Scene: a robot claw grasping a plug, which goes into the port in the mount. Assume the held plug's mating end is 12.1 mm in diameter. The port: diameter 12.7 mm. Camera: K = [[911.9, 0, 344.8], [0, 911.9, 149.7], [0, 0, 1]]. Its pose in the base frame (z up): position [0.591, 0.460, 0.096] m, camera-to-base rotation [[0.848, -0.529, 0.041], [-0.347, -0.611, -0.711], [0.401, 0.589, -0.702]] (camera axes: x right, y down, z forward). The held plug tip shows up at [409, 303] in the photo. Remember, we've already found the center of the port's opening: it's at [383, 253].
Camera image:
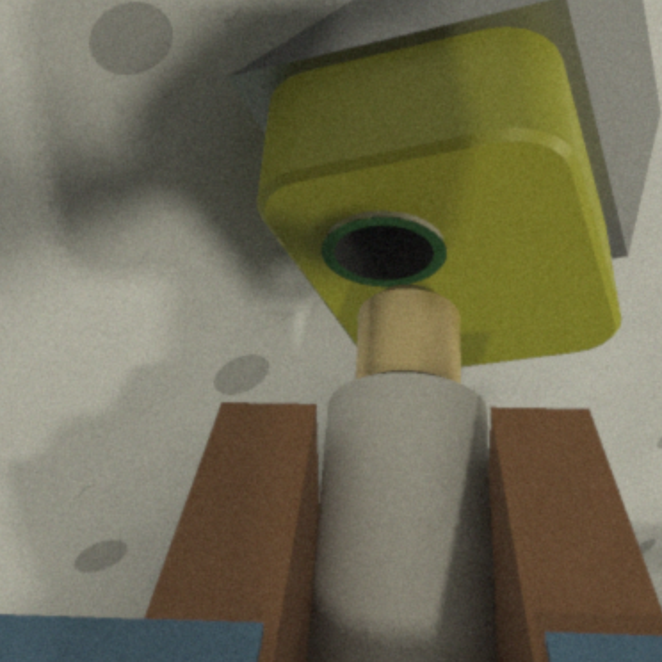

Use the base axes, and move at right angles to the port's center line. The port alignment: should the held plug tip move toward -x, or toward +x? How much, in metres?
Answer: 0.003 m -x
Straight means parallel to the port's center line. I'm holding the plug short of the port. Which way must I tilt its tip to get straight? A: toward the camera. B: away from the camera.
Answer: A
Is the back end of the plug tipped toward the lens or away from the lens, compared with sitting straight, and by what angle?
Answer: Toward the lens, 1.8°
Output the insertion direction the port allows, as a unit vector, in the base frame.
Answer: [0.47, 0.00, -0.88]
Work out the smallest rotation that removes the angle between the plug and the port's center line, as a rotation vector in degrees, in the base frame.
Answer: [2, 1, 1]
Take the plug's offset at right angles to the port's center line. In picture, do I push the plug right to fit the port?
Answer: No
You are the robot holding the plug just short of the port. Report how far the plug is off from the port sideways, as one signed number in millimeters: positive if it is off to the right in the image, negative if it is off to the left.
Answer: +3 mm
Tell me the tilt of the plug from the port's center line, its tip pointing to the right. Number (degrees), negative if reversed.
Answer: 1.3
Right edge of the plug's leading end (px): [444, 304]
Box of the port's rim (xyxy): [334, 225, 433, 279]
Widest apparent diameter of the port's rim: 99 px
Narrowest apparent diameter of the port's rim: 55 px
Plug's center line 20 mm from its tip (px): [406, 463]
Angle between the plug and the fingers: 32.7°
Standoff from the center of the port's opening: 0.007 m
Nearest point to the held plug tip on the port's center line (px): [383, 304]
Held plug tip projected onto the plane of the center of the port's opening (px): [409, 252]
